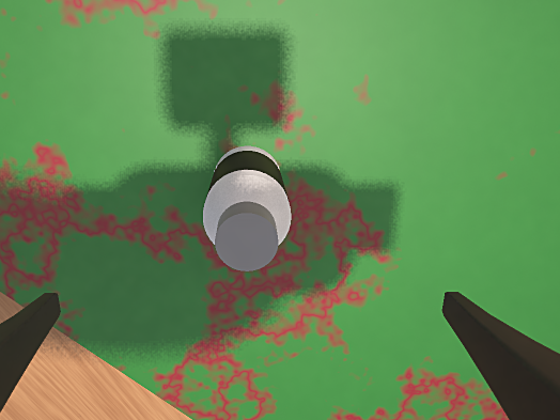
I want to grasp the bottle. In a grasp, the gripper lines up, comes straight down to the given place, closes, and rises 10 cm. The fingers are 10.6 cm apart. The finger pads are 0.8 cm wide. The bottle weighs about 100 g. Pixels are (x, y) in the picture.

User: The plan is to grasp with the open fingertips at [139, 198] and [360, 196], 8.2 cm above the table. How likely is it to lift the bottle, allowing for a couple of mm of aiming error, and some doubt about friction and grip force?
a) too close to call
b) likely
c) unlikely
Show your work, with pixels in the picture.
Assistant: Way in: clear.
The fingers overlap it by 2.4 cm from their tips.
They meet a corner or a slope.
That's too steep for friction to hold.
Answer: c
